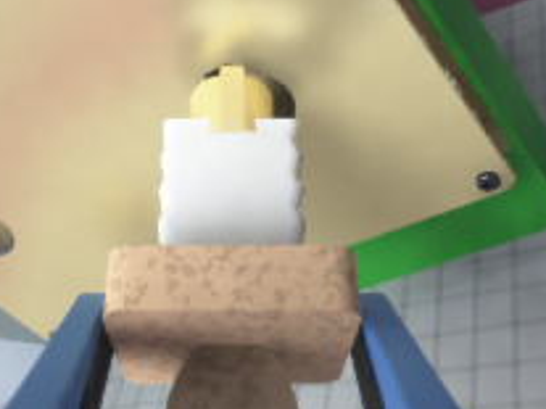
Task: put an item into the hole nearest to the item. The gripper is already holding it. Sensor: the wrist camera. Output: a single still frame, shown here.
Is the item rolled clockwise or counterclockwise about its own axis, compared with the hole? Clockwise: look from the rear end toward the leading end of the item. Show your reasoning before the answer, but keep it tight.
Across its leading end, its midline runs from (193, 97) to (270, 97)
Matched to the hole, that would run from (201, 110) to (263, 84)
So it's rolled about 36° clockwise
So: Clockwise
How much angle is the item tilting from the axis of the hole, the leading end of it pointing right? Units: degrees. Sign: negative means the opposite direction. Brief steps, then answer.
Leading end at (232, 97)
50 mm back along its center line: (232, 335)
If it were straight, that would be at (204, 302)
The difference has a component of 31.9 px right
At about 6.01 px/mm, that's 31.9 / 6.01 = 5.3 mm
Its rear end leans asin(5.3 / 50) = 6° that way, so its leading end points left
So: -6
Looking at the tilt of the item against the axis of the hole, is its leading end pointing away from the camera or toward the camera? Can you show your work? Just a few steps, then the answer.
If it were straight, the item would be seen about 42° from end-on
It's seen about 55° from end-on
Its rear end leans 55 - 42 = 13° away from the camera, so its leading end points toward the camera
So: Toward
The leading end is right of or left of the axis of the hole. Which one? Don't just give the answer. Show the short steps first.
Leading end at (232, 97), hole at (250, 107)
Gap along the axis ≈ 2.1 mm
Pushed straight in, it lands at (233, 91)
Its miss has a component of 19.2 px left
Scale that way ≈ 4.79 px/mm
Offset = 19.2 / 4.79 = 4.0 mm
So: Left
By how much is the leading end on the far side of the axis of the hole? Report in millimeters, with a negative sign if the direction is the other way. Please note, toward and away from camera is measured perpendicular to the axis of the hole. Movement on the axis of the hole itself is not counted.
-3.9
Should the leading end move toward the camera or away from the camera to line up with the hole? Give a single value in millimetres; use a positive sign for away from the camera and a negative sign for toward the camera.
3.9
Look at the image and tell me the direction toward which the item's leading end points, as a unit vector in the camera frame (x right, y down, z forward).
[0.00, -0.82, 0.57]
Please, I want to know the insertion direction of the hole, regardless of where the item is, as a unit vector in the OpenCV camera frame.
[0.09, -0.67, 0.74]
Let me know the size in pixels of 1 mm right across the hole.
4.8
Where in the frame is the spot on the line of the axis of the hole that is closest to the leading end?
(249, 114)
